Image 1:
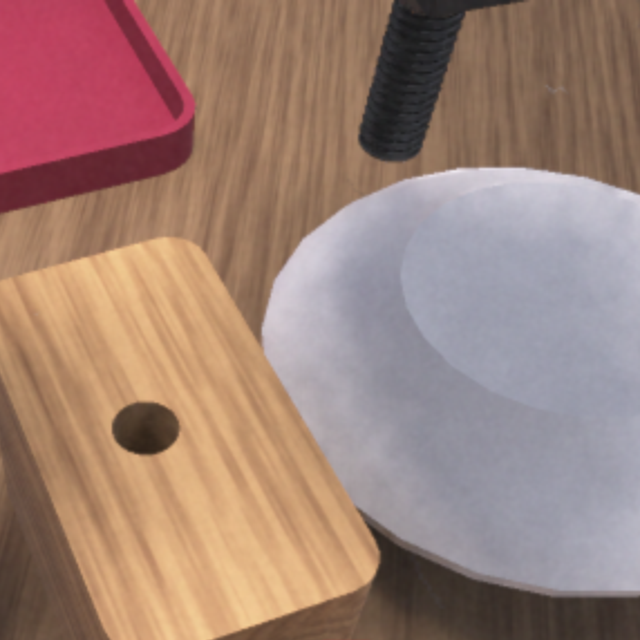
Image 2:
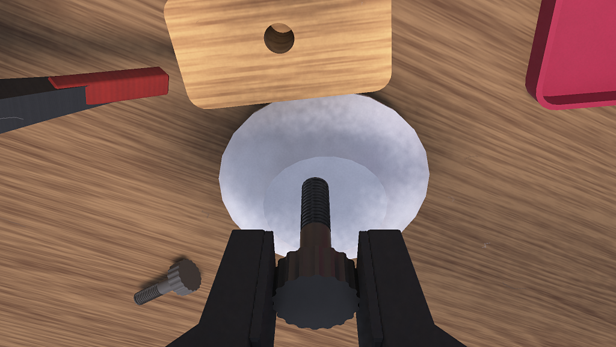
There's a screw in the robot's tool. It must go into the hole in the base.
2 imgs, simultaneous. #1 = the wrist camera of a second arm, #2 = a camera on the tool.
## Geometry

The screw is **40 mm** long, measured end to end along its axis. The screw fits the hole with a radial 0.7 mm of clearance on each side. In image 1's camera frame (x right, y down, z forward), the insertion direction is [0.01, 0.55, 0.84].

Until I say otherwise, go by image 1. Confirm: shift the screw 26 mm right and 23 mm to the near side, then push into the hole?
No. That move goes the wrong way. Tilt the screw's tail end 3° left, pivoting on its tip. Shift the screw 26 mm left and 23 mm to the near side. Then push it straight in.
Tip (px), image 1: (389, 142)
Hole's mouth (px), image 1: (145, 427)
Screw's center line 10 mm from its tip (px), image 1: (410, 68)
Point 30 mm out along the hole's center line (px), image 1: (147, 264)
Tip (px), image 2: (315, 187)
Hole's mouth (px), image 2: (279, 38)
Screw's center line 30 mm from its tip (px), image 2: (315, 268)
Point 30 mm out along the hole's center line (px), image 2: (272, 75)
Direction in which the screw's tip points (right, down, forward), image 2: [0.01, -0.60, 0.80]
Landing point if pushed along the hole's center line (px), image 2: (313, 133)
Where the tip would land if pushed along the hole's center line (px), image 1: (345, 326)
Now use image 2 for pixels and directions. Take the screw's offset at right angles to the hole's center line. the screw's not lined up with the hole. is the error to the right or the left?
to the right
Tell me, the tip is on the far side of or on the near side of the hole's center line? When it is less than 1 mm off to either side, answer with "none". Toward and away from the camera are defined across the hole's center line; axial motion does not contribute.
Far side
